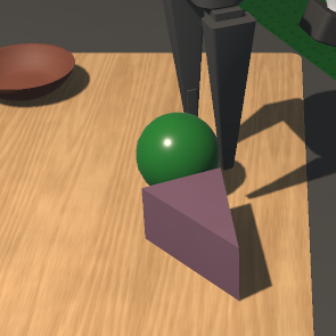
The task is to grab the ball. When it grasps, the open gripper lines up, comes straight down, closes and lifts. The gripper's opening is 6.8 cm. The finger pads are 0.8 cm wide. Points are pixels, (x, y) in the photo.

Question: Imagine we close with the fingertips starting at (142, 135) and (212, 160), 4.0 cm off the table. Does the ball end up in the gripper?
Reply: Yes.
